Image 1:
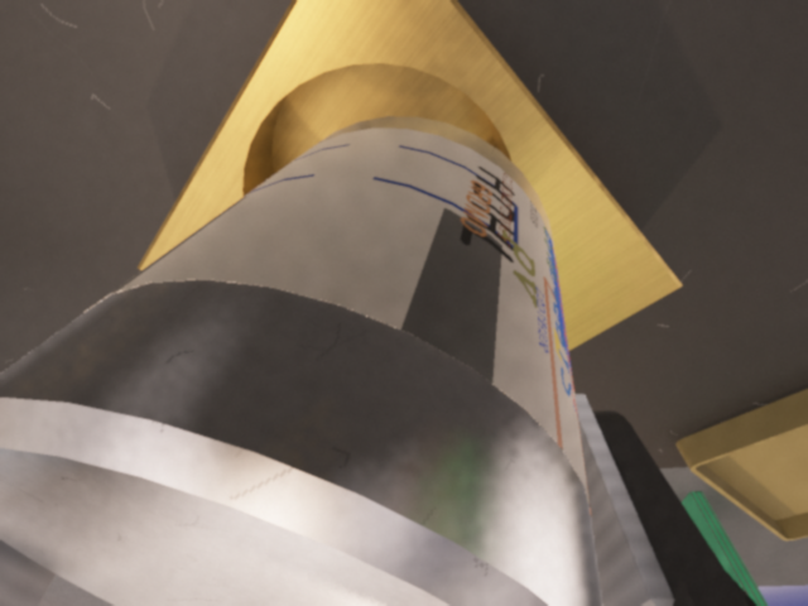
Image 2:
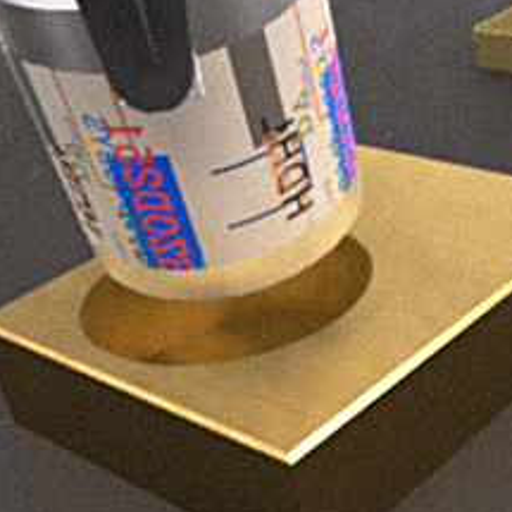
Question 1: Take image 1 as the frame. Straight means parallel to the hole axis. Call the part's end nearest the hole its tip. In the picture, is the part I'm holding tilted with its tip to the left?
No
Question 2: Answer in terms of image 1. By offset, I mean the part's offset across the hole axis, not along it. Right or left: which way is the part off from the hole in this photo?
It's off to the right.
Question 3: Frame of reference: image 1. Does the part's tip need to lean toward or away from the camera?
It needs to lean toward the camera.
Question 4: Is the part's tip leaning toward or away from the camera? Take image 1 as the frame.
It's leaning away from the camera.
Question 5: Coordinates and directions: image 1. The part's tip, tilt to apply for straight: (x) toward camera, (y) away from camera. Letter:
x
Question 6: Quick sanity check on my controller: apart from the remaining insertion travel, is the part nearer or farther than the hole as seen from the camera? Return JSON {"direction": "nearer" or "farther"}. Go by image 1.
{"direction": "farther"}
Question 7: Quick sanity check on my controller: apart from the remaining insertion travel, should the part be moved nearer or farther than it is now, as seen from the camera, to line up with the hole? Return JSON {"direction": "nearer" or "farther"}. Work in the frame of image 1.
{"direction": "nearer"}
